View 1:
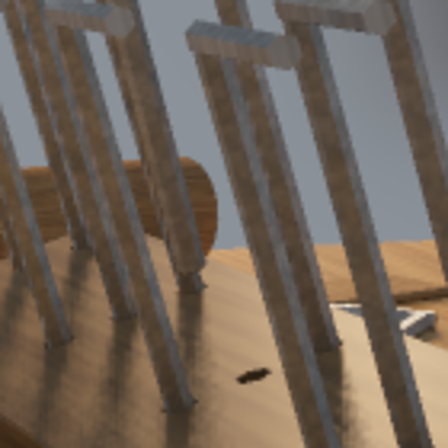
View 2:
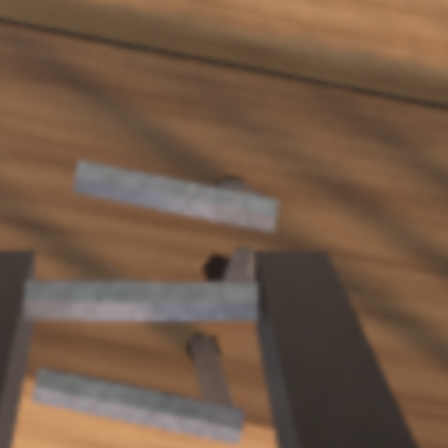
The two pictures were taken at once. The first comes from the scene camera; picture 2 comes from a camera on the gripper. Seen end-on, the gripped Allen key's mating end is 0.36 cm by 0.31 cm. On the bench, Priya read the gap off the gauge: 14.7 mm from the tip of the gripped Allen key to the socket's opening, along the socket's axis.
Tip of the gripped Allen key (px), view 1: (192, 269)
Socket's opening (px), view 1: (253, 375)
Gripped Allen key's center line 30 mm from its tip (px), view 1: (130, 34)
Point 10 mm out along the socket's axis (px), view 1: (231, 299)
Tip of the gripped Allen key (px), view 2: (245, 260)
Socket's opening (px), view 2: (217, 269)
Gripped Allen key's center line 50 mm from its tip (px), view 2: (237, 297)
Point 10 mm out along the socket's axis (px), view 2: (221, 277)
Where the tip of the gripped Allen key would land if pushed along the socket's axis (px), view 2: (238, 250)
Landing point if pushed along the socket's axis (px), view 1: (224, 380)
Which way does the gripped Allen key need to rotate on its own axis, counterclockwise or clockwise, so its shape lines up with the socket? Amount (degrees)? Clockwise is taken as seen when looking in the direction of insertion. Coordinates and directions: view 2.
Can't tell exactly from this view: probably between 38 degrees clockwise and 7 degrees clockwise. A closer look or another angle would help.
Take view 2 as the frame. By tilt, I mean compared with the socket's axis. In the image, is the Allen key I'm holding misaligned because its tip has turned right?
Yes
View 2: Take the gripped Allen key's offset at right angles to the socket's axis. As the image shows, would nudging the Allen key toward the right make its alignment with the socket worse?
Yes
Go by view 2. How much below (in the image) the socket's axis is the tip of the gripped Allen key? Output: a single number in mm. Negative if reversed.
-2
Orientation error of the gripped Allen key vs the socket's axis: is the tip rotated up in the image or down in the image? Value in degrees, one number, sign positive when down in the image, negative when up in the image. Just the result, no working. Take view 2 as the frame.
+1
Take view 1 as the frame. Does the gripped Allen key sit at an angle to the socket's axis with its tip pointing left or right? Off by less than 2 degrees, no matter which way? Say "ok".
ok
